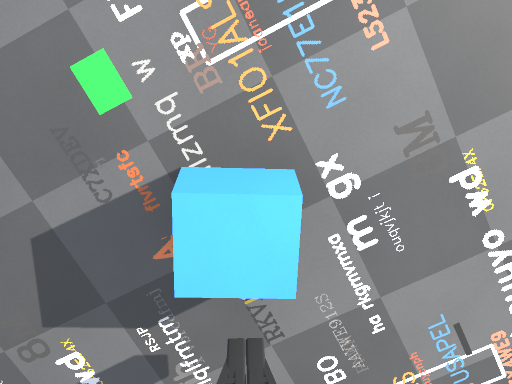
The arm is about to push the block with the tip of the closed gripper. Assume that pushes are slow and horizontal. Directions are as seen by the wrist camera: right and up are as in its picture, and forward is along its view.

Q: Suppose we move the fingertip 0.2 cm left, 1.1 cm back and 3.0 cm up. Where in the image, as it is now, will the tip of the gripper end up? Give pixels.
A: [238, 266]

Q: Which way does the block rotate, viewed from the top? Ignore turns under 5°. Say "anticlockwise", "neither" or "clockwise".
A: neither

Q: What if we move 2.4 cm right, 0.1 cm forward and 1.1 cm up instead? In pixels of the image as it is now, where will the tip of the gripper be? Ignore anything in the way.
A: [317, 317]

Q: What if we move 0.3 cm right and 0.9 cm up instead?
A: [255, 323]

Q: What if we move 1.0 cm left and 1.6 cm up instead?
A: [217, 303]
